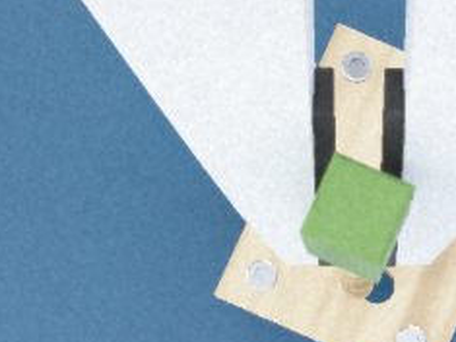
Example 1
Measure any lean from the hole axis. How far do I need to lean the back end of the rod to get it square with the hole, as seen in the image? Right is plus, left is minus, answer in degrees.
2°
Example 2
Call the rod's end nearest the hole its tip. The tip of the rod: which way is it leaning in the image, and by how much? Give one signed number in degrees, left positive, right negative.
-2°
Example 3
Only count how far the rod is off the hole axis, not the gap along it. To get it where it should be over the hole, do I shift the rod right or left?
right
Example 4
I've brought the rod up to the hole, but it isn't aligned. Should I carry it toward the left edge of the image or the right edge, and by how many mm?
The right edge, 3.0 mm
